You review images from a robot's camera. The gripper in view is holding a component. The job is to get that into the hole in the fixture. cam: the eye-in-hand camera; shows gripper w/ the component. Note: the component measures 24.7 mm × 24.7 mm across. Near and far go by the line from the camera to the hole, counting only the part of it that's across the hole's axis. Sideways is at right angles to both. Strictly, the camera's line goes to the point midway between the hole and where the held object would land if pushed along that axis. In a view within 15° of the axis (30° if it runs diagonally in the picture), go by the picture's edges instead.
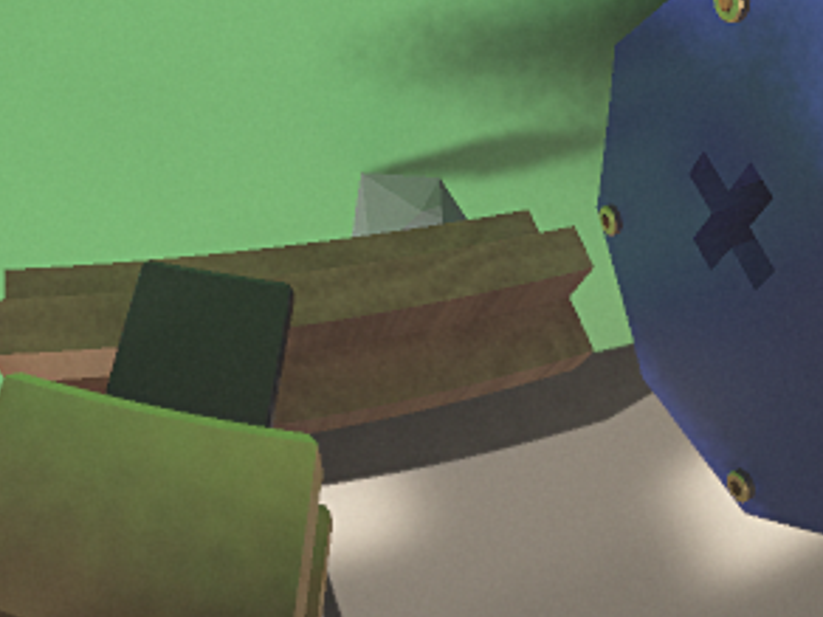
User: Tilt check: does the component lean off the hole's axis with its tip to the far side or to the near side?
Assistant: far side
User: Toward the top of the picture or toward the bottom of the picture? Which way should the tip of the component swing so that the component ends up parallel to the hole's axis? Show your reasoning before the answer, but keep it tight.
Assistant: Tip at [551, 288]
50 mm back along its center line: [210, 350]
If it were straight, that would be at [214, 367]
The difference has a component of 17.9 px toward the top of the picture
At about 7.42 px/mm, that's 17.9 / 7.42 = 2.4 mm
Its tail end leans asin(2.4 / 50) = 3° that way, so its tip points toward the bottom of the picture
Answer: up
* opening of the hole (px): [730, 219]
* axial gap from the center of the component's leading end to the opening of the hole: 35.1 mm
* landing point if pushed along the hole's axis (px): [734, 226]
